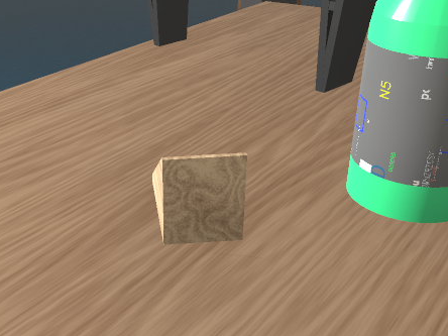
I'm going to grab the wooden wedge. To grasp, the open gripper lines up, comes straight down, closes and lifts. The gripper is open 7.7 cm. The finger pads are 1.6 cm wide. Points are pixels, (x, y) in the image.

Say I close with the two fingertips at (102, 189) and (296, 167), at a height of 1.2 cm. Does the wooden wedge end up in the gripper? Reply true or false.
true
